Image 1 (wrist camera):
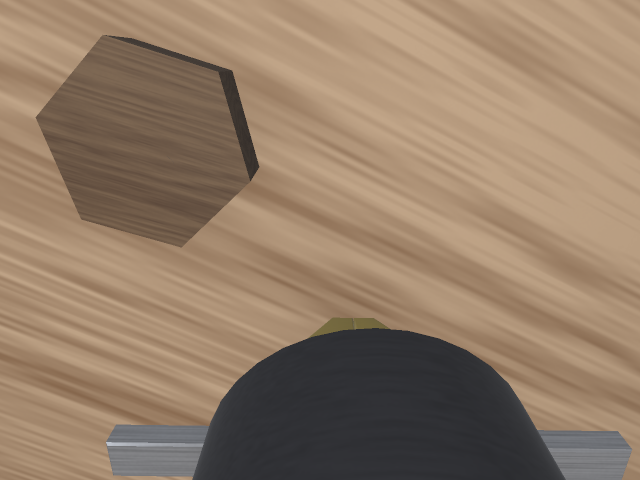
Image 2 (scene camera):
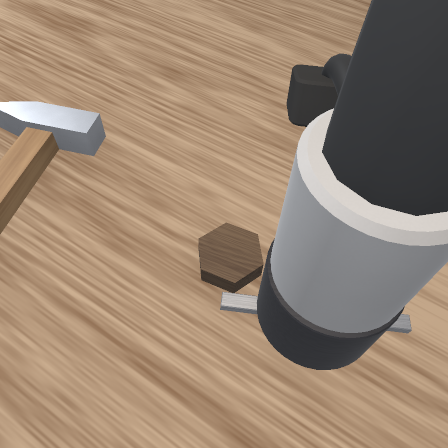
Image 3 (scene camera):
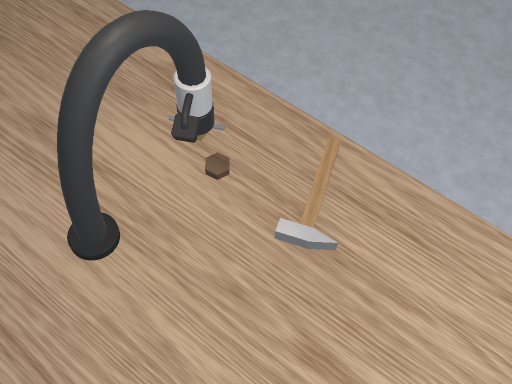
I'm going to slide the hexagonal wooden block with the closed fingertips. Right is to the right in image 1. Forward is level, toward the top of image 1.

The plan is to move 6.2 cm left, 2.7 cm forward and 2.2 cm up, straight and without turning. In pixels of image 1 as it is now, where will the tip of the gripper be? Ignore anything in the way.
(123, 283)

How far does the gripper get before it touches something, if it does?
All the way

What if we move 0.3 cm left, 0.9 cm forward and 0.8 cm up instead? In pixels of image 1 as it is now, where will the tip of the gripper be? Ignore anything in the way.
(345, 316)

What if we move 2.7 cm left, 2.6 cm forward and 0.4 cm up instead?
(265, 259)

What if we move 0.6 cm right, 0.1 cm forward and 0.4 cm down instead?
(370, 318)
